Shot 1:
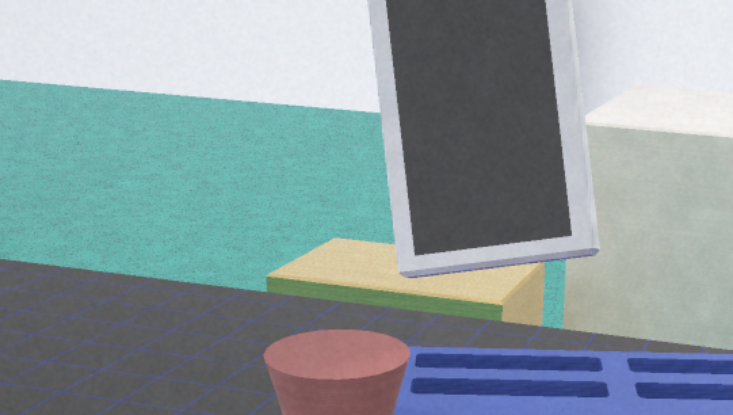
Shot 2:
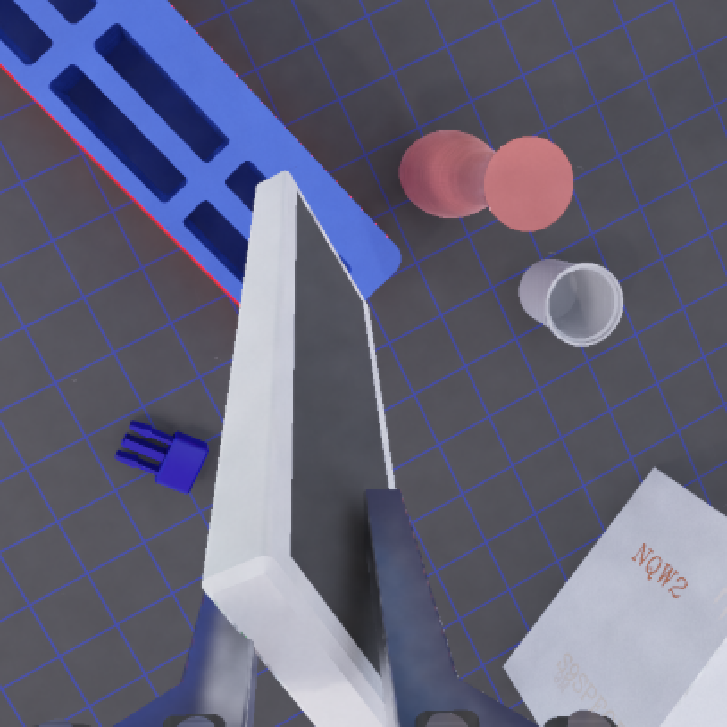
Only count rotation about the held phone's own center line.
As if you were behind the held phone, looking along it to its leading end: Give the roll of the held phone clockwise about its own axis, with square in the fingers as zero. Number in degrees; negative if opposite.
-28
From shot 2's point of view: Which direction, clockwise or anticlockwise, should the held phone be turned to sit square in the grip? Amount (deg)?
clockwise, 28°
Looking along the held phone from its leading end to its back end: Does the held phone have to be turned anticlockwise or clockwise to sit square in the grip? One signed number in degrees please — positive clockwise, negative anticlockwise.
-28
